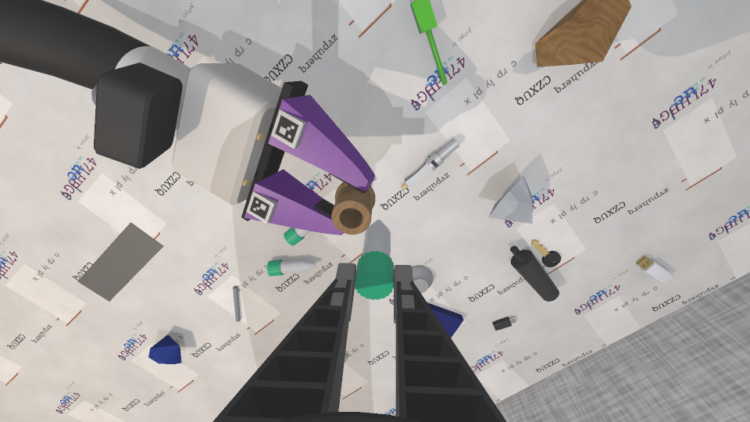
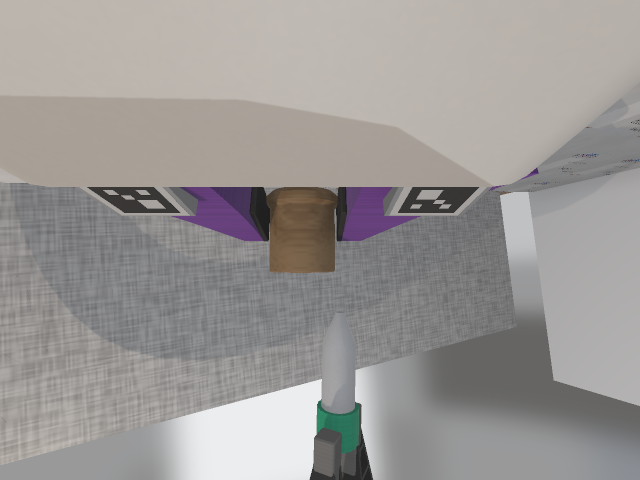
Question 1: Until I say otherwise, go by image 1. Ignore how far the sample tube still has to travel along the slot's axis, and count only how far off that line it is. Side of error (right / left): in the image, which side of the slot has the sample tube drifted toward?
Right
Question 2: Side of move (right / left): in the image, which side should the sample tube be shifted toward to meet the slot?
Left
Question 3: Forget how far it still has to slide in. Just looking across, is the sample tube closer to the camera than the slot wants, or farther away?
closer
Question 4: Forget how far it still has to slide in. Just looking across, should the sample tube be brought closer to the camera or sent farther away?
farther away
